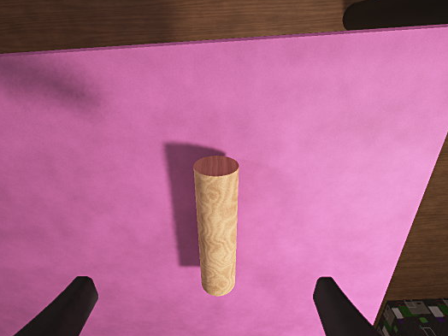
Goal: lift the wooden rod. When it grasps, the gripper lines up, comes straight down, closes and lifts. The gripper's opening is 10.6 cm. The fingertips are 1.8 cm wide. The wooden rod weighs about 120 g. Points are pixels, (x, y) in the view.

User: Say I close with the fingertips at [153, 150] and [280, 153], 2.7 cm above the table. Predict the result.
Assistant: The fingers miss it, and close on air.
